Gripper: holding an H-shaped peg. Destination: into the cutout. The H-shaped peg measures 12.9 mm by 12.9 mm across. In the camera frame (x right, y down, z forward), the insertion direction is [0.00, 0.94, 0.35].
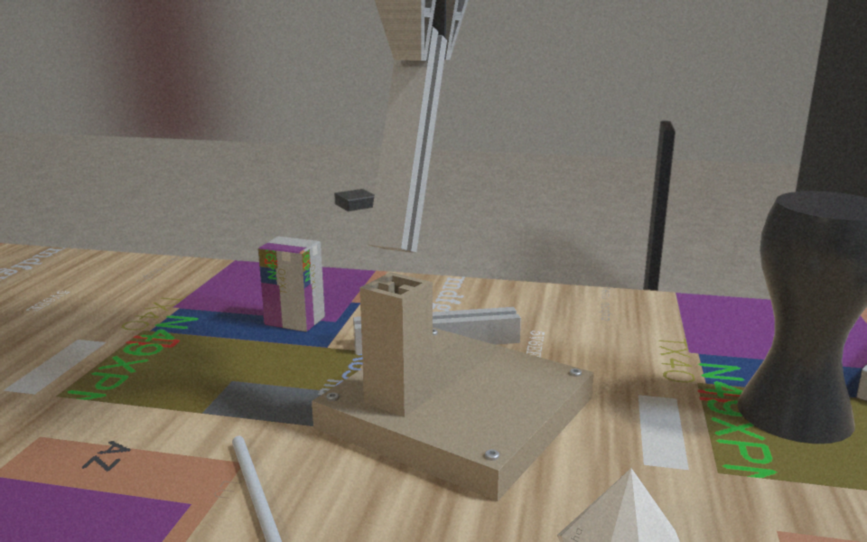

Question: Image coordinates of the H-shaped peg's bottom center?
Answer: [392, 249]

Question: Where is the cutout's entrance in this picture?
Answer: [396, 284]

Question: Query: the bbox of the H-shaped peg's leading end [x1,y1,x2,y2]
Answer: [369, 245, 414, 252]

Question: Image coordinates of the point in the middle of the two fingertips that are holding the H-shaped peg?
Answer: [422, 59]

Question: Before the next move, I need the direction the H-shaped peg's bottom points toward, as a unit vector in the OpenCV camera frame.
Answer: [-0.14, 0.99, -0.02]

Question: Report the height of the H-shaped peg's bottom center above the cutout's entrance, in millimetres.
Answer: 12.9 mm

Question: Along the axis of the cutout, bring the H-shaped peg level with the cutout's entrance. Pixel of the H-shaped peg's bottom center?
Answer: [392, 283]

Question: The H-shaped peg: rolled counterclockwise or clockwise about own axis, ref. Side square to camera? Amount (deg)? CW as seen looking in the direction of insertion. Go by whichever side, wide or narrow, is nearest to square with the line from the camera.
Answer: clockwise, 26°

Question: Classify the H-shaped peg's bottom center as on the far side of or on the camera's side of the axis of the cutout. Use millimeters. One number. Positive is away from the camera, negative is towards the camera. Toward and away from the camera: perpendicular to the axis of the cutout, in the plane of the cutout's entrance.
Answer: 1.0

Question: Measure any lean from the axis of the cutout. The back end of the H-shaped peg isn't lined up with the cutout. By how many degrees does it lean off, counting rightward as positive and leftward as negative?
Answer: +9°

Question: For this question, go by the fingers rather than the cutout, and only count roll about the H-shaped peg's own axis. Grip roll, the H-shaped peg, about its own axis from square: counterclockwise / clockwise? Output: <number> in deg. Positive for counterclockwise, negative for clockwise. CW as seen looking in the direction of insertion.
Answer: -2

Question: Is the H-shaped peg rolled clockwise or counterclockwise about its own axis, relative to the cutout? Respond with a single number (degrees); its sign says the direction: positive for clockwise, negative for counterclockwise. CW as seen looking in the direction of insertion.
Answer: -9

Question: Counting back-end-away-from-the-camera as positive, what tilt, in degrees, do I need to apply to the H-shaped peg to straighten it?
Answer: -22 degrees
